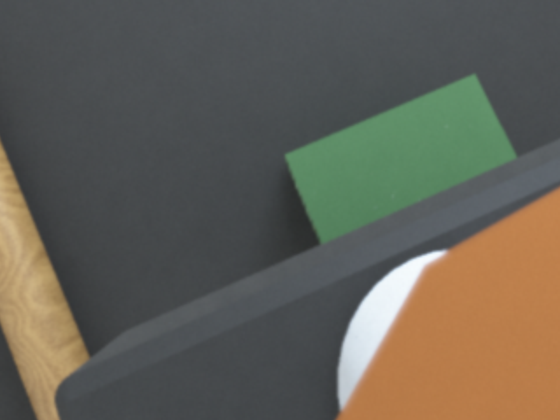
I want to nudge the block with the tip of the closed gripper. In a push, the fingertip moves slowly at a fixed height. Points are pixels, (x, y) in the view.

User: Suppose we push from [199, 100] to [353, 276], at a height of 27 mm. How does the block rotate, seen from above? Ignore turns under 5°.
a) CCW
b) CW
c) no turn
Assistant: a
